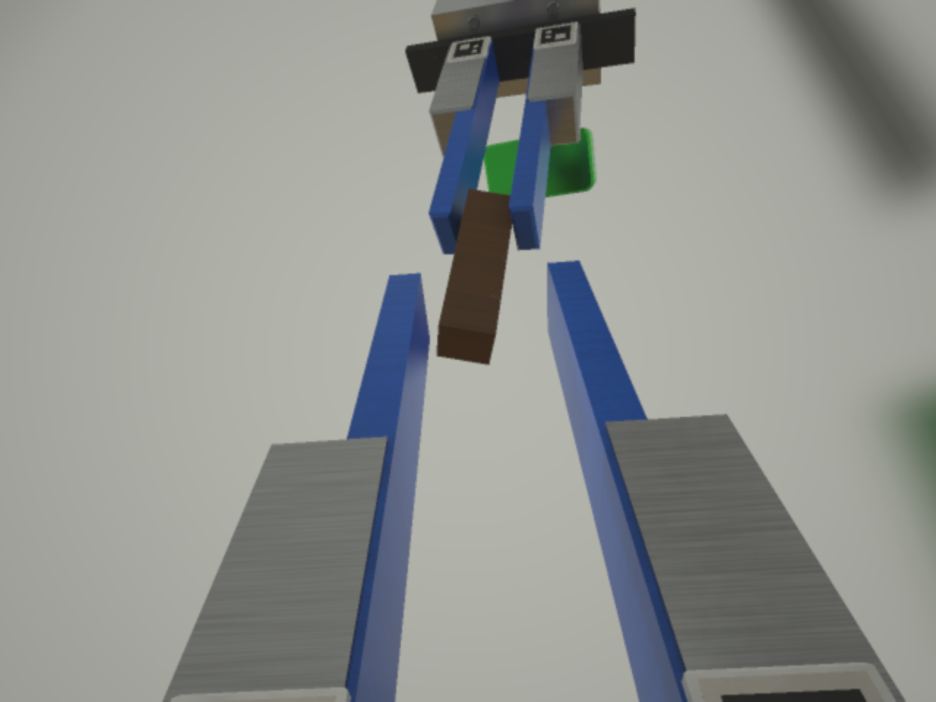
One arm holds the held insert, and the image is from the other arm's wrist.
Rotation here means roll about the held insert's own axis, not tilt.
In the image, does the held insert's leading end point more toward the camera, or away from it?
toward

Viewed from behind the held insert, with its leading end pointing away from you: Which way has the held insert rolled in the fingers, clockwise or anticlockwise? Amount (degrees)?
17.8 degrees anticlockwise
